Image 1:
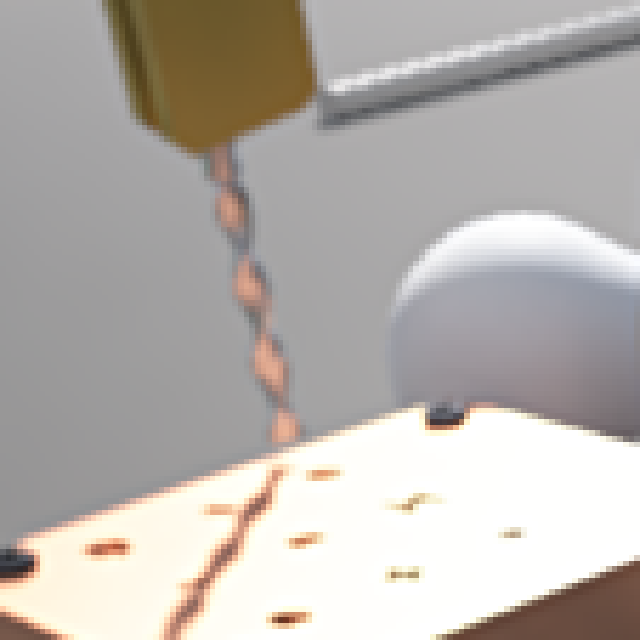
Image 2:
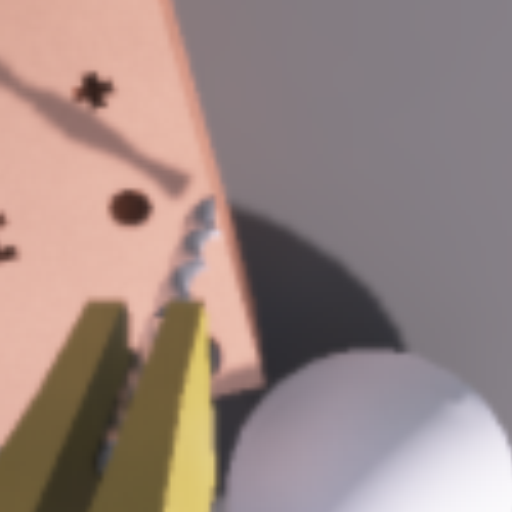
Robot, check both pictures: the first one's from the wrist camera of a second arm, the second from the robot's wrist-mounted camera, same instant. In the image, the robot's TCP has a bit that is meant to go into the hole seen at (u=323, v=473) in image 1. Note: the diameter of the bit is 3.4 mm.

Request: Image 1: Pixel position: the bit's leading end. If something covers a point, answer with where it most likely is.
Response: (286, 437)
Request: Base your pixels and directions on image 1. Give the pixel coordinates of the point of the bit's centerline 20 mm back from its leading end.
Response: (244, 260)
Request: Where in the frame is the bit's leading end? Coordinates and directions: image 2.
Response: (206, 212)
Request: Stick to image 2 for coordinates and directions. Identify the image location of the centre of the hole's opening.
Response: (129, 208)
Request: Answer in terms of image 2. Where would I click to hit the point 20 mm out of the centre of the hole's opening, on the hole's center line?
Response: (137, 330)
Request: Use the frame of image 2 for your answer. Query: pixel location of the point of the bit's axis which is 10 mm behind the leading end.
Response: (193, 251)
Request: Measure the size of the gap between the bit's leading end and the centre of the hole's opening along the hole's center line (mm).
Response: 2.1
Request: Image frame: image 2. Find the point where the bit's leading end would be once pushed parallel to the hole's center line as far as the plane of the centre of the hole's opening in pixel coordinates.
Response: (205, 201)
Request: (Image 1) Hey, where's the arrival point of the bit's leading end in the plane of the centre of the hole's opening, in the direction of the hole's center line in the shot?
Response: (288, 457)
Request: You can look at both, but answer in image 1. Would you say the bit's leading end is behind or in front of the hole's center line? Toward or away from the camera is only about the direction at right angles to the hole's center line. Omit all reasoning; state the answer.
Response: Behind
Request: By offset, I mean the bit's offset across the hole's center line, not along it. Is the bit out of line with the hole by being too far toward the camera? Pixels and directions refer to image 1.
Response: No
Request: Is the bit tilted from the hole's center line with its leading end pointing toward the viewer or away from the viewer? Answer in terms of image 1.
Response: Away
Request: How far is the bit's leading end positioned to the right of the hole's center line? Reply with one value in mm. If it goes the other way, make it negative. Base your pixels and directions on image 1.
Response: -3.2
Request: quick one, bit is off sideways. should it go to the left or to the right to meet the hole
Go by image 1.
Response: to the right
